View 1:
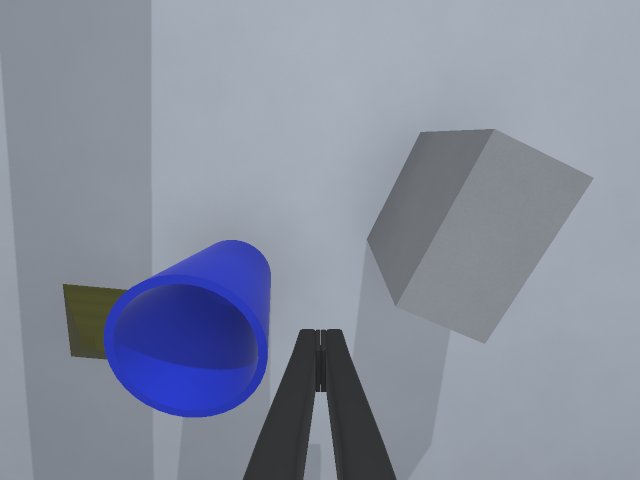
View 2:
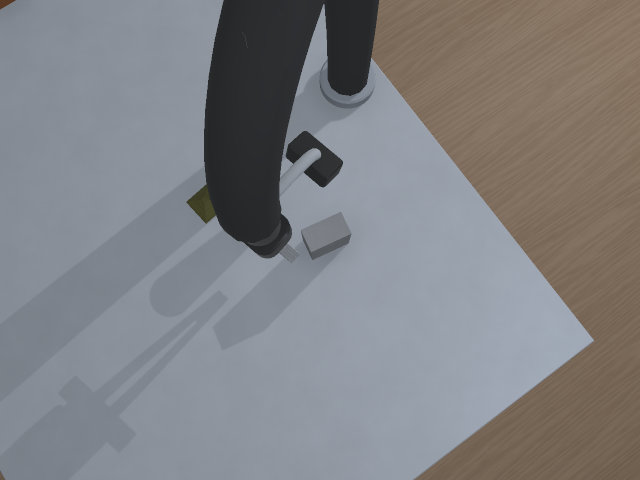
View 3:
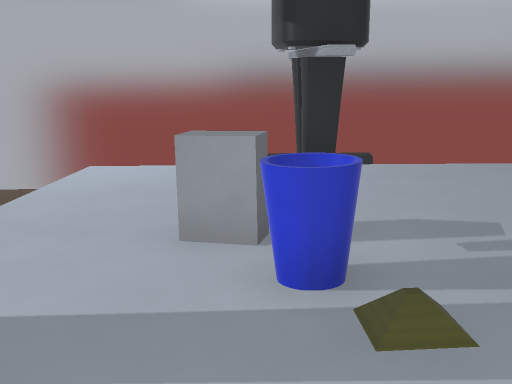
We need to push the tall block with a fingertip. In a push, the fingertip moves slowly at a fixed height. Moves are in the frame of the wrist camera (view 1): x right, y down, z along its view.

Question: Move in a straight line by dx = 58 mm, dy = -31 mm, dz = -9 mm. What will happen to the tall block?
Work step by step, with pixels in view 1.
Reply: The push goes from [321, 349] to [460, 282].
In view 1, it goes mostly right.
The center of mass is at [446, 217]. Projected to the push's height, it's at [454, 223].
The push's line passes below the center of mass.
Pushing right, below the center of mass, turns it counterclockwise.
Answer: It slides, and turns counterclockwise by about 30° (seen from above).

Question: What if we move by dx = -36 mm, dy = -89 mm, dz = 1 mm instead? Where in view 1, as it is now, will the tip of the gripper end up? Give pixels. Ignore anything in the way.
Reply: [240, 148]
